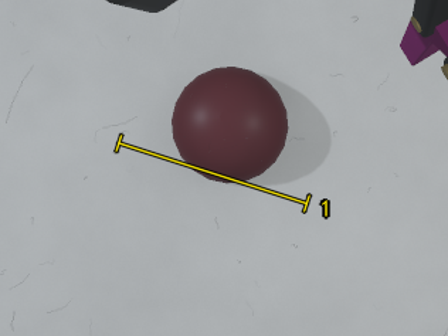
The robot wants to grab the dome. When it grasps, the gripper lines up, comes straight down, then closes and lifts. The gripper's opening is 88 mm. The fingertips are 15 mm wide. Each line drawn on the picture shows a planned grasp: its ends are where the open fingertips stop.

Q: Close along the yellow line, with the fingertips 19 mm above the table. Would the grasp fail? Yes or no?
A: Yes
